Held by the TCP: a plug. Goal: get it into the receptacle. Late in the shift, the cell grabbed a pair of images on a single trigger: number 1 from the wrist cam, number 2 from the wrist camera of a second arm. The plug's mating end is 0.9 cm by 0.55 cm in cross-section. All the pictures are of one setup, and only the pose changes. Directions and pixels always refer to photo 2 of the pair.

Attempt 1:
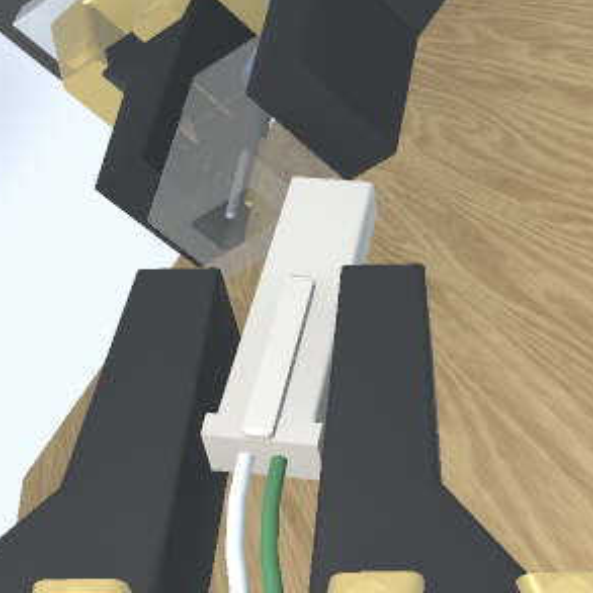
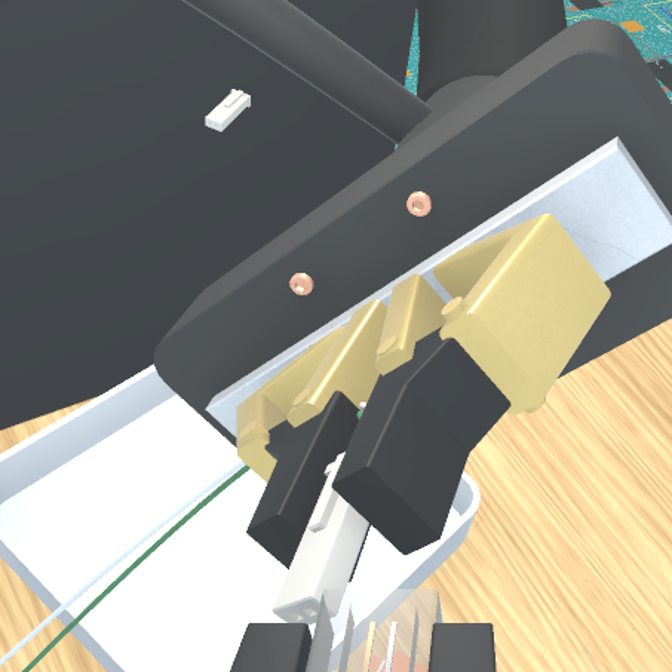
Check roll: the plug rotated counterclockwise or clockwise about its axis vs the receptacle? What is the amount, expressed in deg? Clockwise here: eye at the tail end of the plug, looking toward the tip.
clockwise, 36°
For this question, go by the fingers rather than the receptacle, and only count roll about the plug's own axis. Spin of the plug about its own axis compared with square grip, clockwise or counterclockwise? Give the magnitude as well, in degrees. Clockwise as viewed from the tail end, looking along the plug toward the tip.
0°
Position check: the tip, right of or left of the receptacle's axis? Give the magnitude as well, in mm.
left, 11.5 mm
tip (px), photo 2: (303, 614)
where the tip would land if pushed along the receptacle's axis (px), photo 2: (301, 624)
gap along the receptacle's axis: 1.5 mm

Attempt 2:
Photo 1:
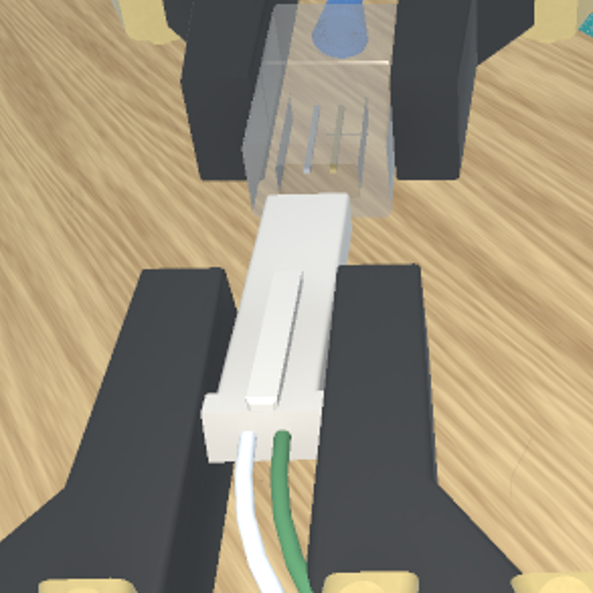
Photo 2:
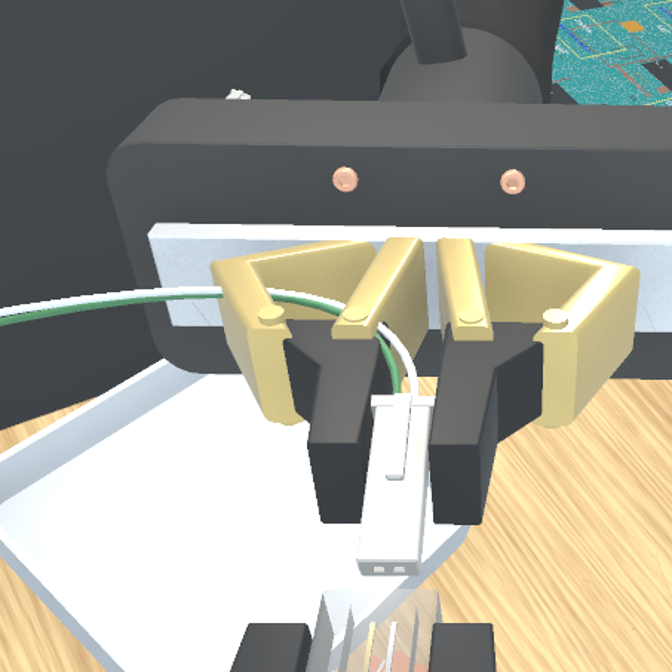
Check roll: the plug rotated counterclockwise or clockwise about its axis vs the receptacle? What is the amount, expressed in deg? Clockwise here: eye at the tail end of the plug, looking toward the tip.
counterclockwise, 1°
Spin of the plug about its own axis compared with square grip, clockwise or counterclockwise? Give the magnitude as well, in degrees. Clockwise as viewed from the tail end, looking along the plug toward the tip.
0°
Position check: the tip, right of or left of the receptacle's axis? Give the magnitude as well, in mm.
left, 0.4 mm
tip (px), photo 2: (388, 569)
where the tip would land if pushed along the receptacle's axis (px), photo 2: (383, 605)
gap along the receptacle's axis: 6.1 mm

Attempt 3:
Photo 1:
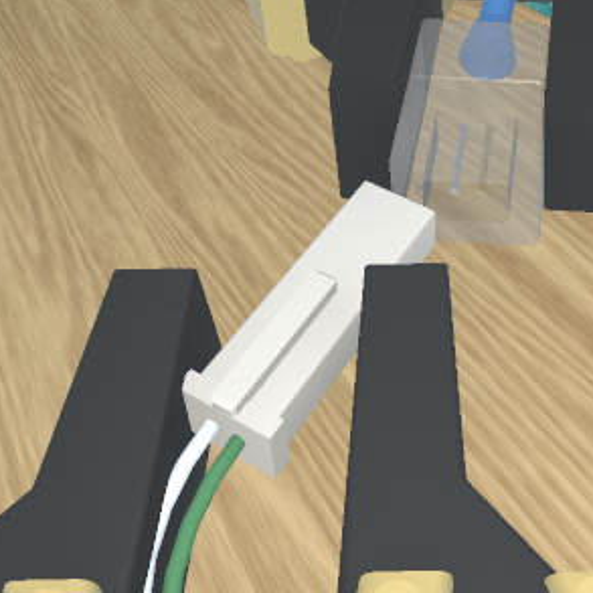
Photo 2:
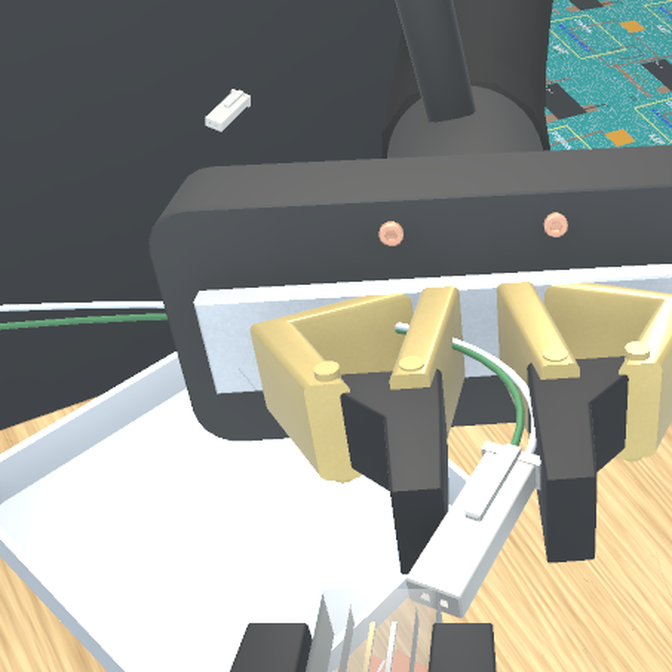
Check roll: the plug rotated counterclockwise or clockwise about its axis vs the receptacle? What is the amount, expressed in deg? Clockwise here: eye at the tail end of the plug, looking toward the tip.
clockwise, 2°
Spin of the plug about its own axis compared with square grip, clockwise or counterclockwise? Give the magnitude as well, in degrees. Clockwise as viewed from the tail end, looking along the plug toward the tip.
clockwise, 2°
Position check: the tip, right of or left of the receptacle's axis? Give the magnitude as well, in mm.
right, 6.6 mm
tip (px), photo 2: (433, 599)
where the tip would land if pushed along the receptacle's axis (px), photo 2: (432, 612)
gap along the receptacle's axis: 2.2 mm

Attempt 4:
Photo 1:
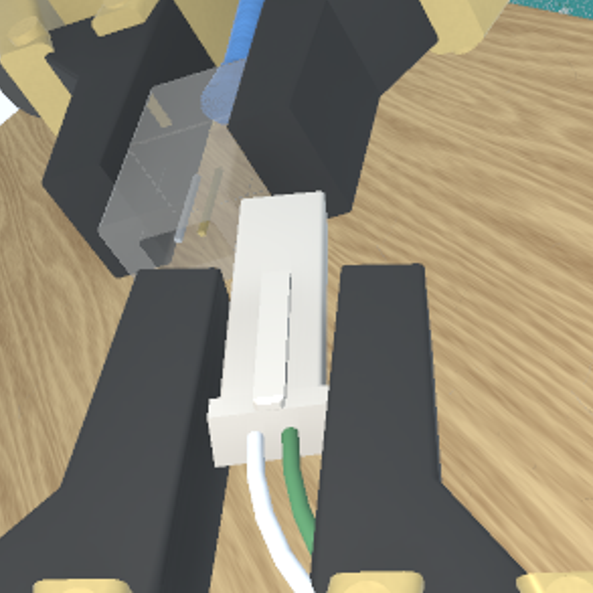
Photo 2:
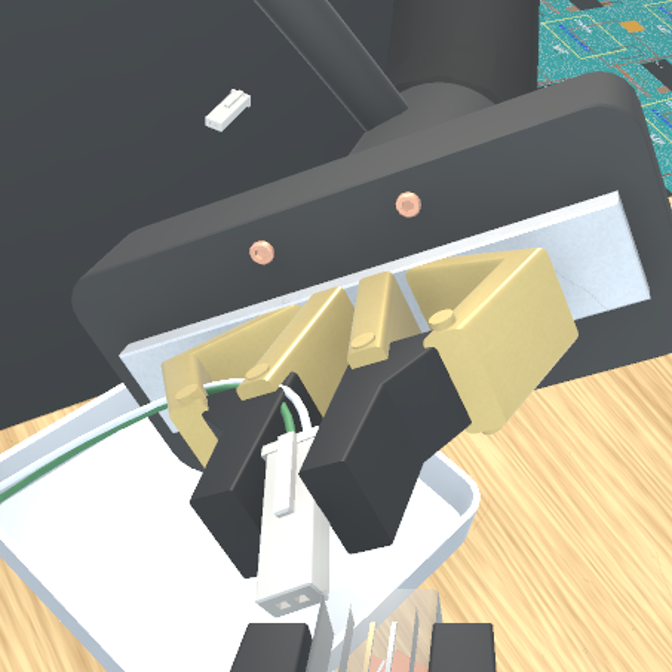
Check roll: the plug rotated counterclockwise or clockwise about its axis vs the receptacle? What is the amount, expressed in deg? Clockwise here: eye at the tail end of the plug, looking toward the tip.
clockwise, 20°
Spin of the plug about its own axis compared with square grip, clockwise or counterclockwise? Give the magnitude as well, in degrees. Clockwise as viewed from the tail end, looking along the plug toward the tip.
0°
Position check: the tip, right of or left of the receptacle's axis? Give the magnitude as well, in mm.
left, 13.2 mm
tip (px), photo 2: (292, 602)
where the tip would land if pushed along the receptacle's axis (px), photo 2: (291, 607)
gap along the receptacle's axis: 0.9 mm

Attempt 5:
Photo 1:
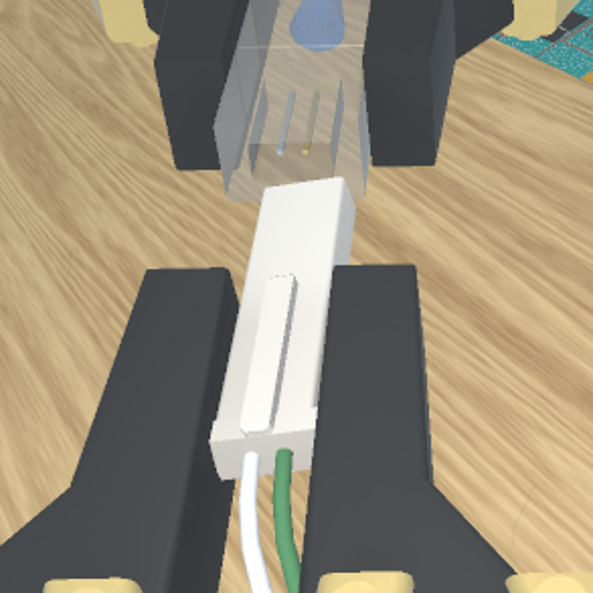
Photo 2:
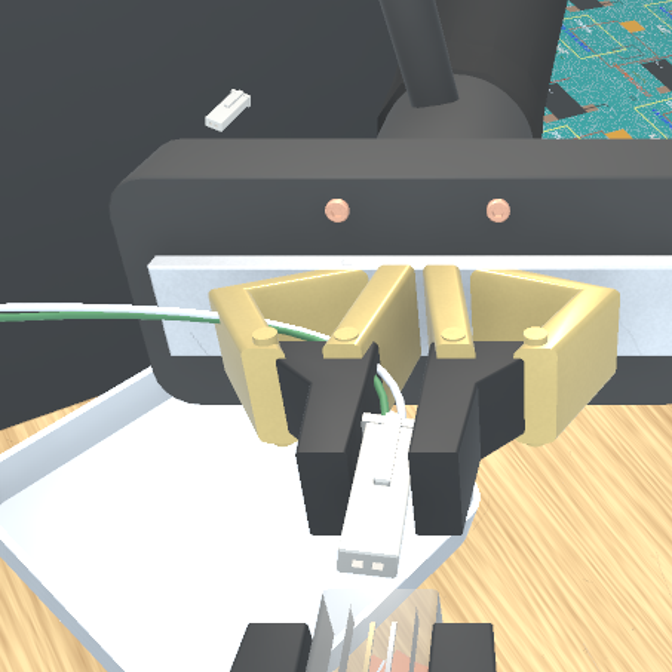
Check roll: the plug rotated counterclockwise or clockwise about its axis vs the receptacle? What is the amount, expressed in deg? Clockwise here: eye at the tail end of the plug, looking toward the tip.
counterclockwise, 10°
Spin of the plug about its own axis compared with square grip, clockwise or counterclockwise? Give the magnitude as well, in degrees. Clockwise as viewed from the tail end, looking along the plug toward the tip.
counterclockwise, 10°
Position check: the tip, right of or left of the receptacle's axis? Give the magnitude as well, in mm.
left, 3.6 mm
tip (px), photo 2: (367, 565)
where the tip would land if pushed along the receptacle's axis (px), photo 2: (360, 607)
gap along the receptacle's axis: 7.1 mm

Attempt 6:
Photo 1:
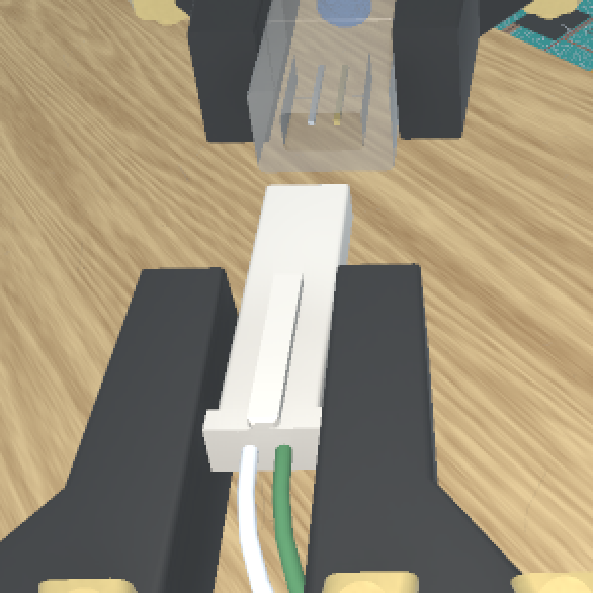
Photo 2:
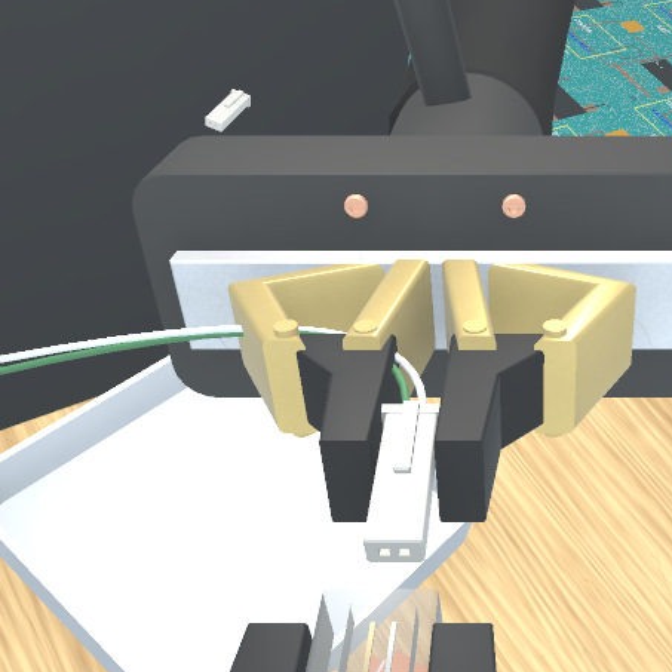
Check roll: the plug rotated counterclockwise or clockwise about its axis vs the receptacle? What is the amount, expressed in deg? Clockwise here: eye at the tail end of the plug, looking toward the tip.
0°
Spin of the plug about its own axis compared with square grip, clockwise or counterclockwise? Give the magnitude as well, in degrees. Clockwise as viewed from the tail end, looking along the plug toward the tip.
0°
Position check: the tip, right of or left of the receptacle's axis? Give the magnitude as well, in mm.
0.0 mm
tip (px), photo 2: (394, 552)
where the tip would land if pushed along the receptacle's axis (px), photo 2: (385, 614)
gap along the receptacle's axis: 10.7 mm
